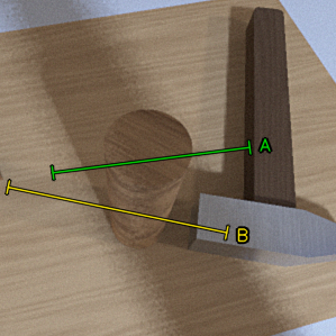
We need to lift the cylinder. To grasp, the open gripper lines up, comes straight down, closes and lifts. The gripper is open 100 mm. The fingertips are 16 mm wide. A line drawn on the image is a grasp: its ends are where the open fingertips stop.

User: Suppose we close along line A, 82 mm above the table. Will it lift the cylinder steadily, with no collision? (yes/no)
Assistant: yes
